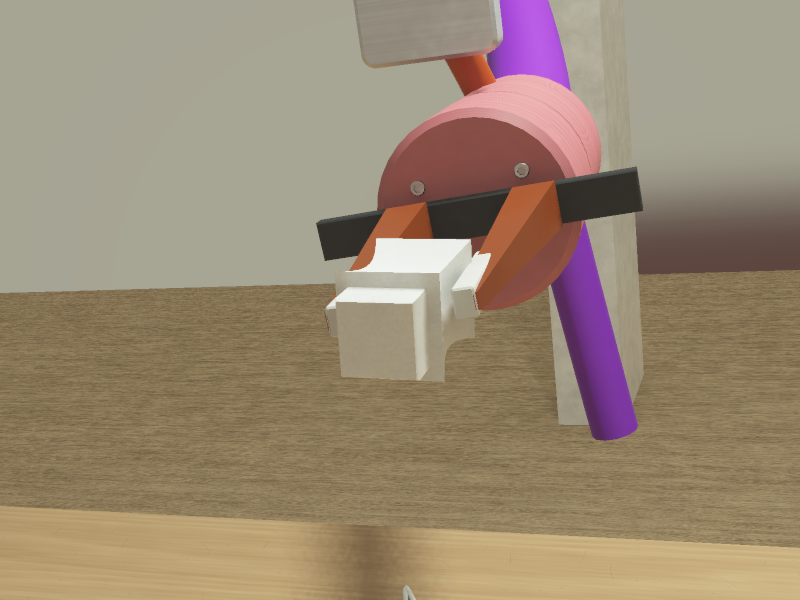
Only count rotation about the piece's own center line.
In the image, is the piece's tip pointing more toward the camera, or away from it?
Toward
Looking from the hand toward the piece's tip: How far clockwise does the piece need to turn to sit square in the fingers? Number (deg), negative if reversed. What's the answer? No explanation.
9
